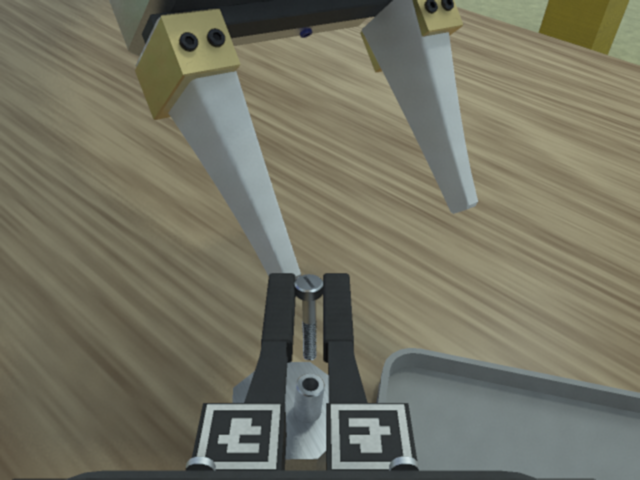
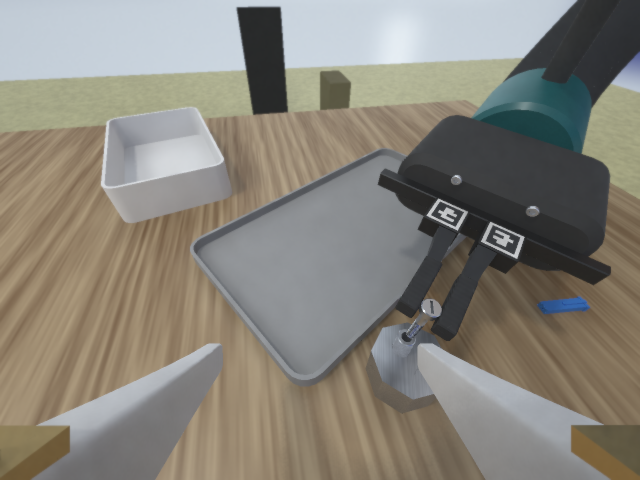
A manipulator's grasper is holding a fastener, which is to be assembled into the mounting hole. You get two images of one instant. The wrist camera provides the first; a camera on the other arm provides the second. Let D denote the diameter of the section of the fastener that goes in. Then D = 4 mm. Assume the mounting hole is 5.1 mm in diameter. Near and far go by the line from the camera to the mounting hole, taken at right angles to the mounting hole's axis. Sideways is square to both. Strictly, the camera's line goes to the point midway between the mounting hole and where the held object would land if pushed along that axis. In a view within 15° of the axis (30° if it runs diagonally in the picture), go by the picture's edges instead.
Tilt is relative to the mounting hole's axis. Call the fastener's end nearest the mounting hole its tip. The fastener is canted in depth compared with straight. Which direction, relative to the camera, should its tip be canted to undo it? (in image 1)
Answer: Away from the camera

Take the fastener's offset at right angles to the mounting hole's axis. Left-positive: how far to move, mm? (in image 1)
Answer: -1.2 mm

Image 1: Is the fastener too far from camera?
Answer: Yes

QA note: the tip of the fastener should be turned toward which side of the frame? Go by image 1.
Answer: Left

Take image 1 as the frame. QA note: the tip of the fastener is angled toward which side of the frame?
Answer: Right

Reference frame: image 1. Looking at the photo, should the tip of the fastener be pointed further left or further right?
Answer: It should be pointed further left.
